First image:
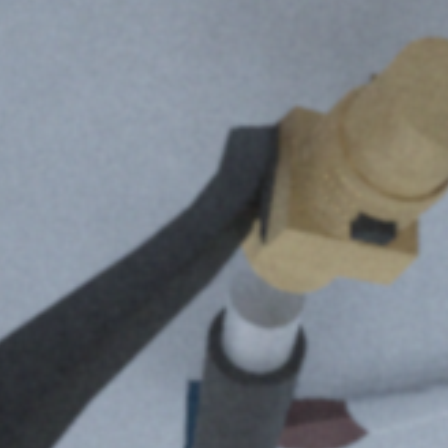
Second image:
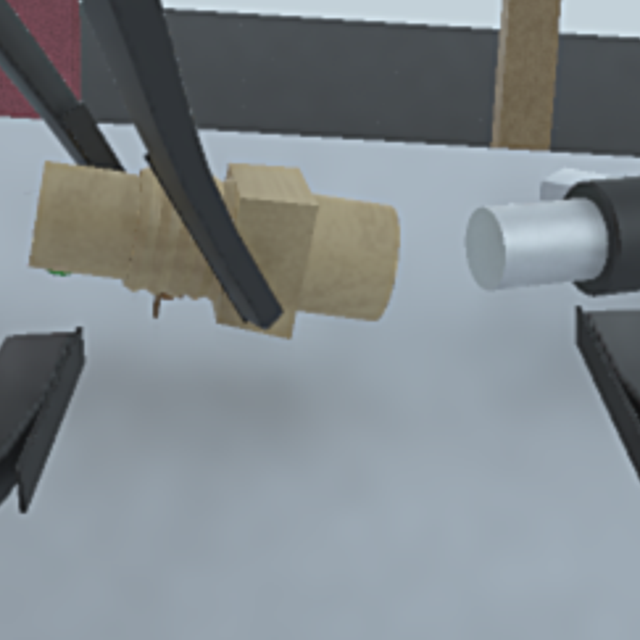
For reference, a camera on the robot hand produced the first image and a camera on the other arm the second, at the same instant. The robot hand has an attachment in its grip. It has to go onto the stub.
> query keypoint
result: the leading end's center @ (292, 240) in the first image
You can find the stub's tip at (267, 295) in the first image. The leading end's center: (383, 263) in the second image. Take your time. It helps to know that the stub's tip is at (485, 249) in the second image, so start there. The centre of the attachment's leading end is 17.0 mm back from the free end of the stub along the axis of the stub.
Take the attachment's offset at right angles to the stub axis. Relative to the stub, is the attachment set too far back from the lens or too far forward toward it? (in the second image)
Too far back from the lens, 2.9 mm.

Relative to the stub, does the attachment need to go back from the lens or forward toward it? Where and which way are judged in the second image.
Forward toward the lens, 2.9 mm.

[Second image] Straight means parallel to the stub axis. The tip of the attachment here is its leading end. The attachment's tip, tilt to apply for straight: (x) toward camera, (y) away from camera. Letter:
y

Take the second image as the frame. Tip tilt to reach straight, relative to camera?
10.0° away from the camera.
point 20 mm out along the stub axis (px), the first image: (280, 238)
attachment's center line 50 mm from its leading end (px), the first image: (433, 108)
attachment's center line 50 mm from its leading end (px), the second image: (66, 217)
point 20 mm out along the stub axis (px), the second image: (373, 260)
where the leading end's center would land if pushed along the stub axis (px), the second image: (477, 254)
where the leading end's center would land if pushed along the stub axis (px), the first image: (281, 288)
